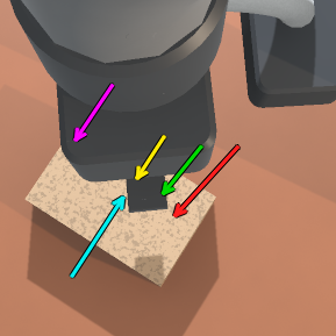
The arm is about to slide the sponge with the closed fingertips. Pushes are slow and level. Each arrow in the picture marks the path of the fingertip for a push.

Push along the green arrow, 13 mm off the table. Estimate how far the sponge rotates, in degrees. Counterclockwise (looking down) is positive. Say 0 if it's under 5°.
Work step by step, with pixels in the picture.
The push goes from (201, 146) to (163, 193).
In the picture, it goes mostly down.
The center of mass is at (122, 200).
The push's line passes right of the center of mass.
Pushing down, right of the center of mass, turns it clockwise.
Answer: -15
